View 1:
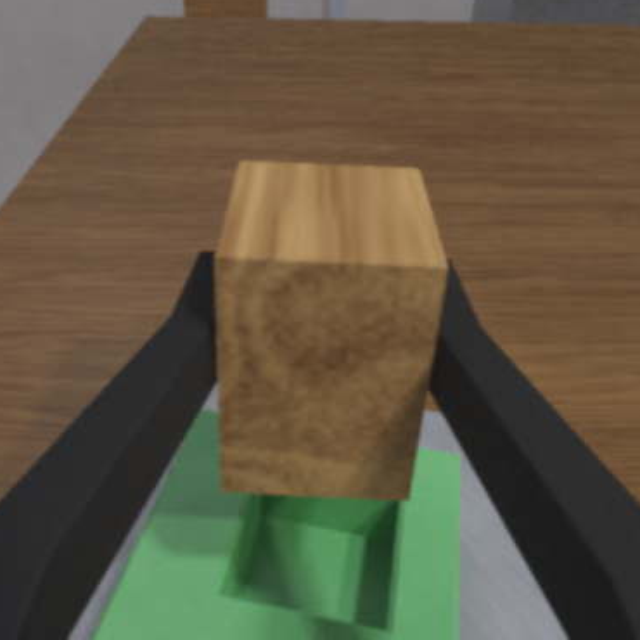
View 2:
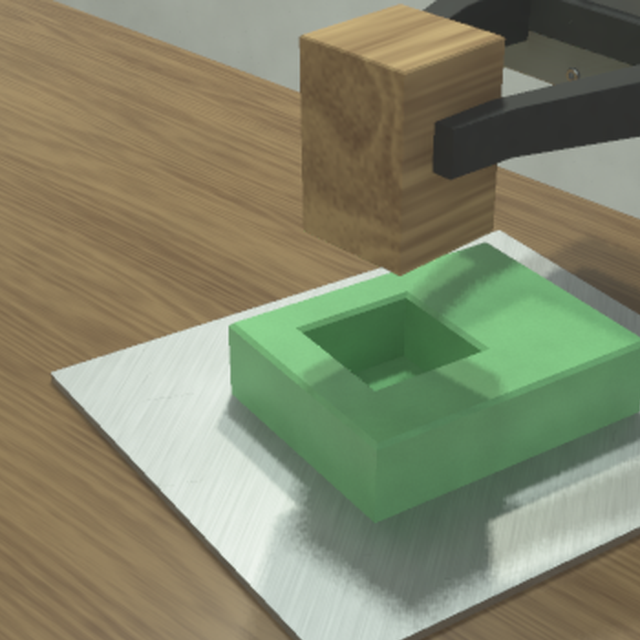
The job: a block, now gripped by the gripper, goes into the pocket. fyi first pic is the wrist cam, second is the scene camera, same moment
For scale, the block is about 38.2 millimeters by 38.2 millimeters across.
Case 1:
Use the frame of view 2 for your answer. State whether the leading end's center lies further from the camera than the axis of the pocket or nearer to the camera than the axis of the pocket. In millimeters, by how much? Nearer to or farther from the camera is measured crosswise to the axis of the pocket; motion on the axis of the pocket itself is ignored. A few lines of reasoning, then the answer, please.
View 2: leading end at (398, 232), pocket at (391, 338)
View 1: leading end at (315, 428), pocket at (317, 534)
Let g be the gap along the axis, d the offset away from view 2's camera, and s the offset to the right in view 2
s ≈ 0.9 mm
In view 2 it looks 30.0 mm out along the axis: 0.86 g + 0.51 d = 30.0
In view 1 it looks 22.0 mm out along the axis: 0.6 g - 0.56 d - 0.57 s = 22.0
Solving: g = 35.9 mm, d = -1.7 mm
=> 1.7 mm nearer

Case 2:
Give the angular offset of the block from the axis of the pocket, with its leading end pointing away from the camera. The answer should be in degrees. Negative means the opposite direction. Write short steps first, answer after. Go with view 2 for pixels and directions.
Leading end at (398, 232)
50 mm back along its center line: (401, 61)
If it were straight, that would be at (403, 62)
The difference has a component of 0.5 px further from the camera
At about 1.35 px/mm, that's 0.5 / 1.35 = 0.4 mm
Its upper end leans asin(0.4 / 50) = 0° that way
=> 0

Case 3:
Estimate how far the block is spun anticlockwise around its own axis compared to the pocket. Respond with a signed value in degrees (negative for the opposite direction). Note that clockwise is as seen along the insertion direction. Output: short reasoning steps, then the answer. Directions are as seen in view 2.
Across its leading end, its midline runs from (352, 212) to (446, 254)
Matched to the pocket, that would run from (361, 209) to (437, 257)
So it's rolled about 10° anticlockwise
=> 10

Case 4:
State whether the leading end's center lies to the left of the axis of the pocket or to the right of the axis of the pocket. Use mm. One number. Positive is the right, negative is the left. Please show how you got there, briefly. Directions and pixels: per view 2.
Leading end at (398, 232), pocket at (391, 338)
Gap along the axis ≈ 36.0 mm
Pushed straight in, it lands at (394, 341)
Its miss has a component of 3.0 px to the right
Scale that way ≈ 3.34 px/mm
Offset = 3.0 / 3.34 = 0.9 mm
=> 0.9

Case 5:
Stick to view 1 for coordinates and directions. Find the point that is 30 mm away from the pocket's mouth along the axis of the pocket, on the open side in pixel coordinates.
(321, 449)

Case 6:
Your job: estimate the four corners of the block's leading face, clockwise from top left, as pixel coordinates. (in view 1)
(241, 369), (390, 376), (406, 500), (223, 491)

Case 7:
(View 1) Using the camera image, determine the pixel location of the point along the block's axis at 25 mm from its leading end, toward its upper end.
(321, 341)

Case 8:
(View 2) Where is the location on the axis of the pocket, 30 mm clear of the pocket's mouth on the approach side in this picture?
(394, 248)

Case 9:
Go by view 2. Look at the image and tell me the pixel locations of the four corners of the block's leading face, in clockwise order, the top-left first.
(305, 232), (396, 193), (490, 233), (400, 276)

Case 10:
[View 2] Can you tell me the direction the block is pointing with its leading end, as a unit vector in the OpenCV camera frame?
[-0.01, 0.82, 0.57]

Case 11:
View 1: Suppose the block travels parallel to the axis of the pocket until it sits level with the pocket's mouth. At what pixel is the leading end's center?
(310, 532)
